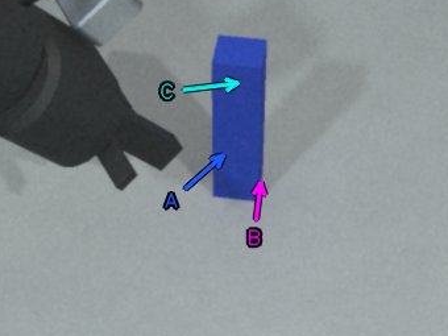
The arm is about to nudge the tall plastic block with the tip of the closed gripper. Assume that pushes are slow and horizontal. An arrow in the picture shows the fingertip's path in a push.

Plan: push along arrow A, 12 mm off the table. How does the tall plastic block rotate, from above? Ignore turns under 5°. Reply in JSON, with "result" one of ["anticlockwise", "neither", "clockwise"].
{"result": "clockwise"}
